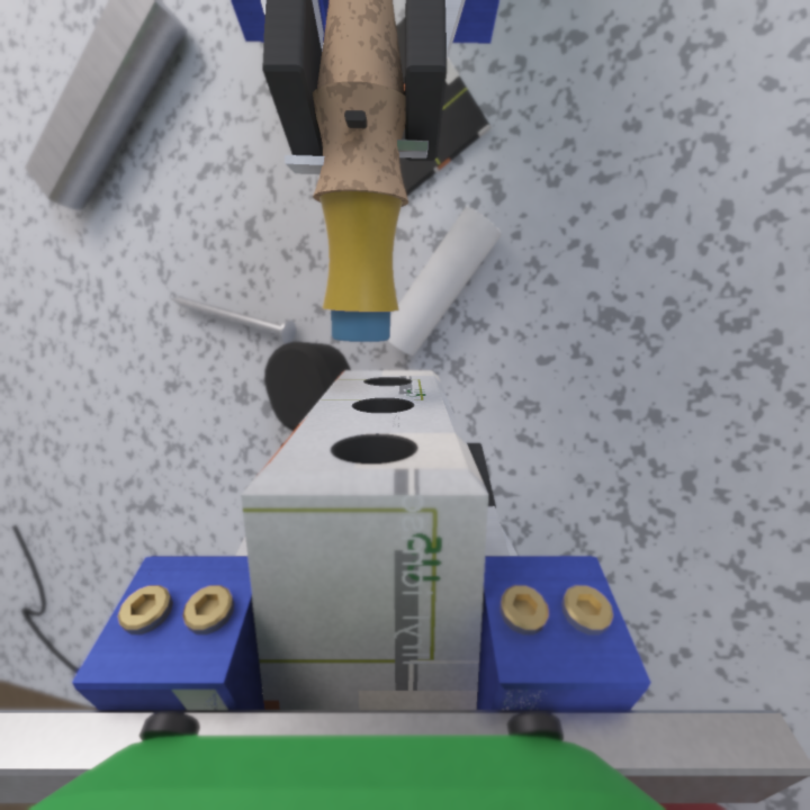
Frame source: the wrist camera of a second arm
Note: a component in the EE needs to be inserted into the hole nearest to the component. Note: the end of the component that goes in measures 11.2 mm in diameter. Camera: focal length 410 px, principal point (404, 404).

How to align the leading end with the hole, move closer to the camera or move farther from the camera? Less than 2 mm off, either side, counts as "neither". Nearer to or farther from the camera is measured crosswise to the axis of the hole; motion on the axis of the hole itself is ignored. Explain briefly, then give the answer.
Leading end at (361, 338), hole at (383, 404)
Gap along the axis ≈ 13.4 mm
Pushed straight in, it lands at (362, 406)
Its miss has a component of 1.2 px closer to the camera
Scale that way ≈ 1.27 px/mm
Offset = 1.2 / 1.27 = 0.9 mm
Final answer: neither

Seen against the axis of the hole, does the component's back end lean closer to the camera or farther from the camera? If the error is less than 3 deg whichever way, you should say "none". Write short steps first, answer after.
If it were straight, the component would be seen about 85° from end-on
It's seen about 83° from end-on
Its back end leans 85 - 83 = 2° closer to the camera, so its leading end points farther from the camera
Final answer: none

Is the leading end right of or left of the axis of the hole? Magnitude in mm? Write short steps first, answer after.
Leading end at (361, 338), hole at (383, 404)
Gap along the axis ≈ 13.4 mm
Pushed straight in, it lands at (362, 406)
Its miss has a component of 20.3 px left
Scale that way ≈ 5.0 px/mm
Offset = 20.3 / 5.0 = 4.1 mm
Final answer: Left, 4.1 mm
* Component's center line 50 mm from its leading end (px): (361, 19)
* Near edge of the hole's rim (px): (384, 413)
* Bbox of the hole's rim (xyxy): [353, 398, 412, 413]
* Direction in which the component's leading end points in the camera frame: [-0.03, 0.96, 0.27]
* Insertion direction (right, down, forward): [0.00, 0.97, 0.25]
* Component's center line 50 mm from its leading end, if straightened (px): (352, 23)
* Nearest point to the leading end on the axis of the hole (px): (382, 338)
